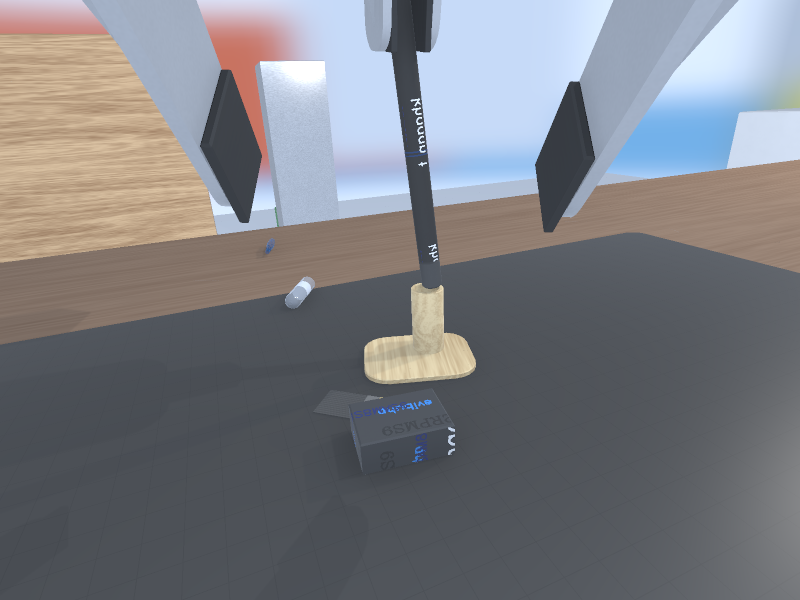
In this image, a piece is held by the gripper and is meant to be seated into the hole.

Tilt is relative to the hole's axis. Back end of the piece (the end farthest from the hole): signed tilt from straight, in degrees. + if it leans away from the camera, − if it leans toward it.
-2°

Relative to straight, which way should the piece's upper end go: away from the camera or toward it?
Its upper end should go away from the camera.

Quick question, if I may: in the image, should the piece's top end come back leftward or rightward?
It should come back 5° rightward.

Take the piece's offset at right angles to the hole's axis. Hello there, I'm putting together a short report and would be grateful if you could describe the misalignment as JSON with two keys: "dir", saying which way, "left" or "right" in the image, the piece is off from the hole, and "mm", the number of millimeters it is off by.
{"dir": "right", "mm": 2.6}

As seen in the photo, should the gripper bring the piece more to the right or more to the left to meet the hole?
It should bring it more to the left.

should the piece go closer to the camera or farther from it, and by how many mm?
farther from the camera, 5.0 mm

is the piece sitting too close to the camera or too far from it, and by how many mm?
too close to the camera, 5.0 mm

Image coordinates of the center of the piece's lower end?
[432, 285]

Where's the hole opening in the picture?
[427, 287]

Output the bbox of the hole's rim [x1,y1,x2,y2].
[414, 283, 439, 292]

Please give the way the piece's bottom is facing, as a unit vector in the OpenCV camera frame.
[0.14, 0.90, 0.41]

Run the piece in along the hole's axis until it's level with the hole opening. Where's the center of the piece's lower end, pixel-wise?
[432, 291]

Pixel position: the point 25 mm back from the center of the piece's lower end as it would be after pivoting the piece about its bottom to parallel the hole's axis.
[431, 235]
